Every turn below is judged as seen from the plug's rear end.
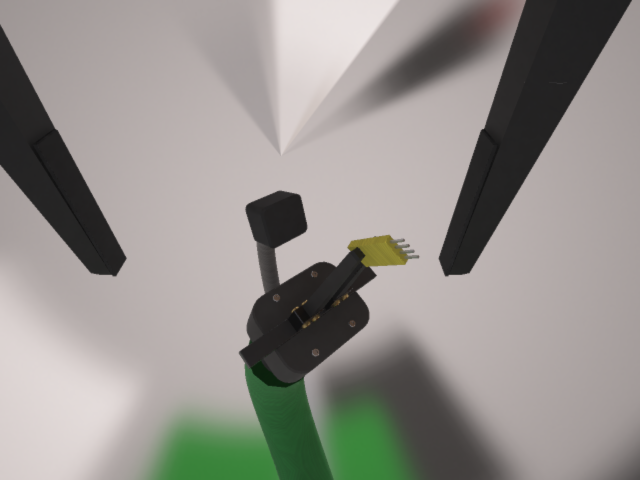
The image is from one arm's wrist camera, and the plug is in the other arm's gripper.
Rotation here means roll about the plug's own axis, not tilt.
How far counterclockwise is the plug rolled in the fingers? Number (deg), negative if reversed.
-24
